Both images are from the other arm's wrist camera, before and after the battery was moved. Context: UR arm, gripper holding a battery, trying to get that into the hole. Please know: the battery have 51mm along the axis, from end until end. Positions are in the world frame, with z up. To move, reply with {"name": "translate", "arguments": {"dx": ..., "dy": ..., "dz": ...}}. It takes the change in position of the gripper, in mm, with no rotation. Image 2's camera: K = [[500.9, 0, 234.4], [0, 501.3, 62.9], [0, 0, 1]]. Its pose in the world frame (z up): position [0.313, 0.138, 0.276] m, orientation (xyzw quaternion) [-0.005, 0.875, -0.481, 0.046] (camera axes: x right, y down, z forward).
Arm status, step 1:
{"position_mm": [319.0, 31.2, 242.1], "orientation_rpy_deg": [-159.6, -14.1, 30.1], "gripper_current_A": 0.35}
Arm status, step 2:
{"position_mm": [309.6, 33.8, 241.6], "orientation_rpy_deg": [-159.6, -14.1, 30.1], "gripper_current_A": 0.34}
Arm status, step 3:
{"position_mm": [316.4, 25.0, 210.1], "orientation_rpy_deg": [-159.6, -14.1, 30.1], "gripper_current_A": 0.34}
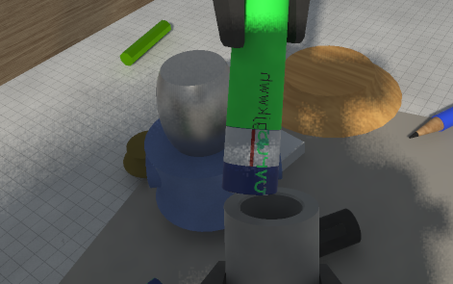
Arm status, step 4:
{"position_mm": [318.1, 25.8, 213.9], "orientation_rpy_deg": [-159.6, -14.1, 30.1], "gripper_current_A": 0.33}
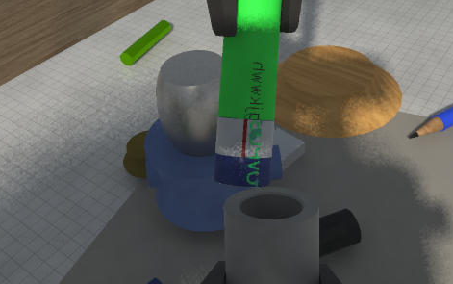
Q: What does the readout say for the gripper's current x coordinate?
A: 318.1
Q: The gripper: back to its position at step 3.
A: {"name": "translate", "arguments": {"dx": -1.7, "dy": -0.8, "dz": -3.8}}
